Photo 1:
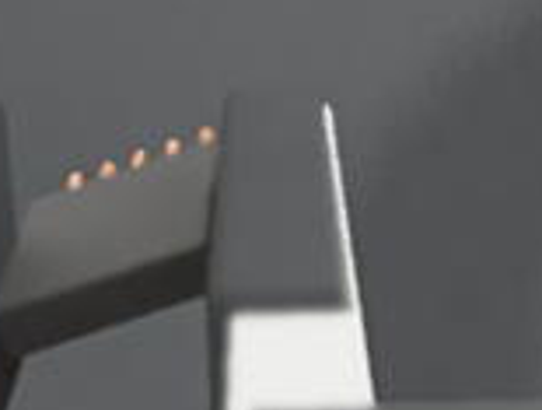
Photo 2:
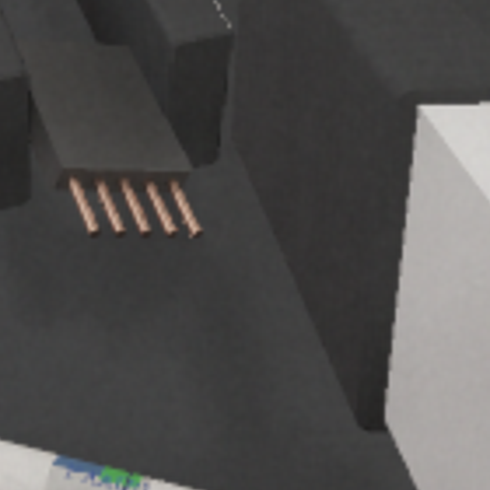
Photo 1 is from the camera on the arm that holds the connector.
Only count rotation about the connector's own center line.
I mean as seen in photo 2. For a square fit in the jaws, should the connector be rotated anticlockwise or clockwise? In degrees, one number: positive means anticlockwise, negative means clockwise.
+19
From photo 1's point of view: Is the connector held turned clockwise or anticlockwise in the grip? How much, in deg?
19° anticlockwise
